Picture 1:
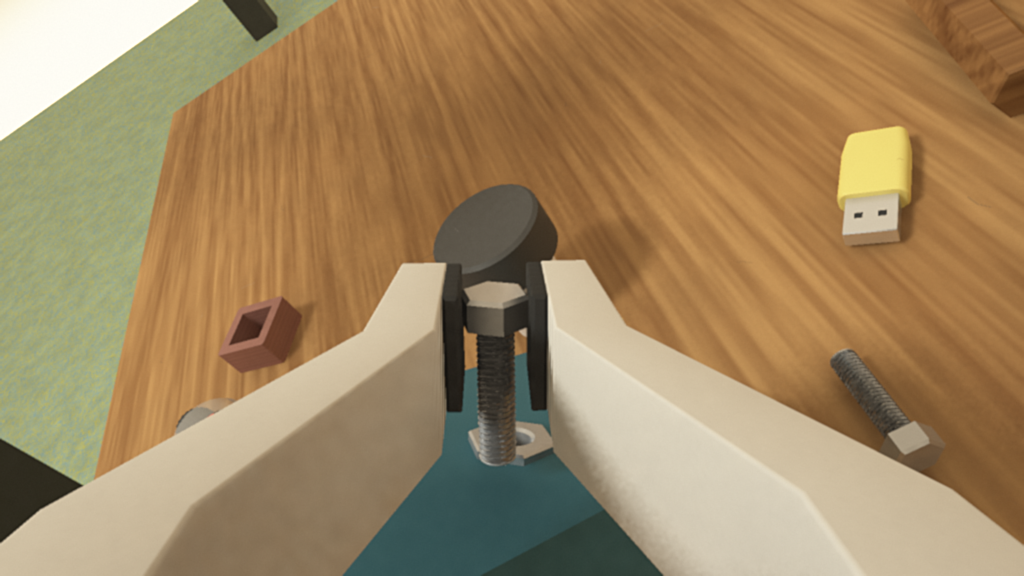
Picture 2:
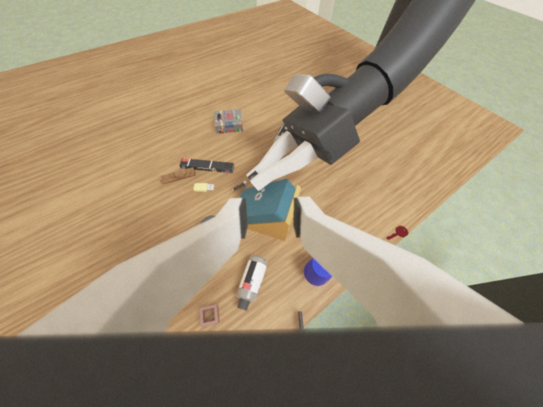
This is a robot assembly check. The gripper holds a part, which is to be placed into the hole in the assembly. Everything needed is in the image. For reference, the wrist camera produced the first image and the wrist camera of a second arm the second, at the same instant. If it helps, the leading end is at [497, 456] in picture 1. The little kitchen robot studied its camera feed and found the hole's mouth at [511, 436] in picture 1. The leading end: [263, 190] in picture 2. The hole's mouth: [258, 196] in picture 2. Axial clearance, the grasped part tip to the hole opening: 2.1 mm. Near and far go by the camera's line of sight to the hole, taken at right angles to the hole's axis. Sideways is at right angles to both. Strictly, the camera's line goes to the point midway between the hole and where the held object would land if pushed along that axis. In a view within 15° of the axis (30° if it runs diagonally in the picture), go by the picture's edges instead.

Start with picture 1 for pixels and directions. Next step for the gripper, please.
Tilt the part's tail end 6 deg away from the camera, pivoting on its leading end. Shift the part 2.3 mm right and 12.5 mm away from the camera. Then guide it straight in.

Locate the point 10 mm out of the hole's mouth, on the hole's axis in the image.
[513, 382]

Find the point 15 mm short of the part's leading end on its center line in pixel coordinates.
[496, 371]

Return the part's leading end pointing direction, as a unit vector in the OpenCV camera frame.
[0.02, 0.94, 0.34]

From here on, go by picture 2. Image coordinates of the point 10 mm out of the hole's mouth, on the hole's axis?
[253, 192]

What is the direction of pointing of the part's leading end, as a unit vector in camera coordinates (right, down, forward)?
[0.53, 0.61, 0.60]

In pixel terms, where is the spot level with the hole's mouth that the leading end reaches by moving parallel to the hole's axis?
[264, 191]

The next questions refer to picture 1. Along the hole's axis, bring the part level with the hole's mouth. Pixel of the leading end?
[497, 469]

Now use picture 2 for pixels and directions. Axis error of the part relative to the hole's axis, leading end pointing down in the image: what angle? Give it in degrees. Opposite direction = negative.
+6

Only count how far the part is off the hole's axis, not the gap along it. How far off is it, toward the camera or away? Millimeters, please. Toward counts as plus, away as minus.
+4.3 mm

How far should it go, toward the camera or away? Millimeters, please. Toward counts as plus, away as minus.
-4.3 mm
